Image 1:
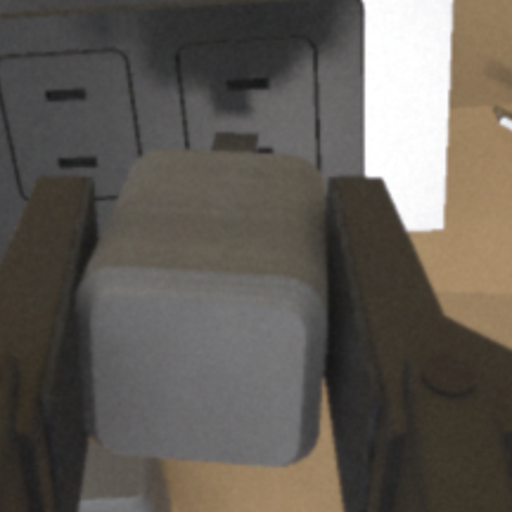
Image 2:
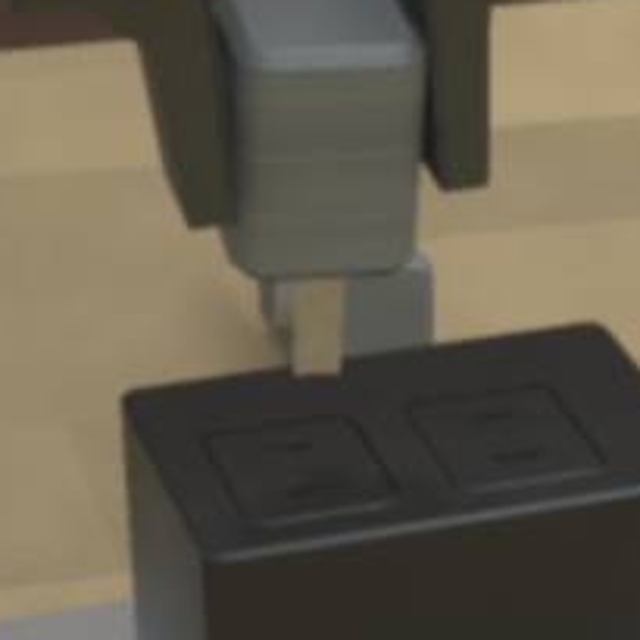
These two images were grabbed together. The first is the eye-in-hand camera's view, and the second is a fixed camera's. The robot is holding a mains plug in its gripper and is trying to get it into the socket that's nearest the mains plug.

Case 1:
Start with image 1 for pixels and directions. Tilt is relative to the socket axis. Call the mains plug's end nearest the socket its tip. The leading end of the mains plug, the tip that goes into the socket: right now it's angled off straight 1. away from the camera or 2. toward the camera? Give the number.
1

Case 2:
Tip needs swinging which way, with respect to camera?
Toward the camera.

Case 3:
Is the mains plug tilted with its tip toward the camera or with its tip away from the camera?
It's tilted 4° with its tip away from the camera.

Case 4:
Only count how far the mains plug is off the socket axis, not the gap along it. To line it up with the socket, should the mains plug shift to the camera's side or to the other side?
the camera's side

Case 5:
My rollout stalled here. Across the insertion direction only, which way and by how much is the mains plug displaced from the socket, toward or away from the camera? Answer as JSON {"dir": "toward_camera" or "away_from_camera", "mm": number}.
{"dir": "away_from_camera", "mm": 1}

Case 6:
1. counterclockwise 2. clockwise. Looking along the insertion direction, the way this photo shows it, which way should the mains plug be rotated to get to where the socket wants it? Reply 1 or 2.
1

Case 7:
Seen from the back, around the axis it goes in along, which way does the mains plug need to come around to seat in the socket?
Counterclockwise

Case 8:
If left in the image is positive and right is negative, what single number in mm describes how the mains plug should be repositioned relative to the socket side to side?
-2 mm

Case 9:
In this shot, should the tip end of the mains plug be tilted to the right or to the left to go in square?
It should be tilted to the left.

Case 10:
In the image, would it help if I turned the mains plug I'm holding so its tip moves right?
No

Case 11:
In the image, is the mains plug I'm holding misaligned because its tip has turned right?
Yes
